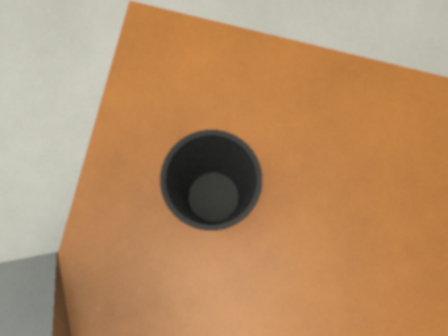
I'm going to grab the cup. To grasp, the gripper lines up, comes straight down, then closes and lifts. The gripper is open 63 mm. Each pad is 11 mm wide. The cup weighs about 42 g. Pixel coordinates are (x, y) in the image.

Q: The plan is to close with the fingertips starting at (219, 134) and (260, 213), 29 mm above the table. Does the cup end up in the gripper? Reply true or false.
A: false
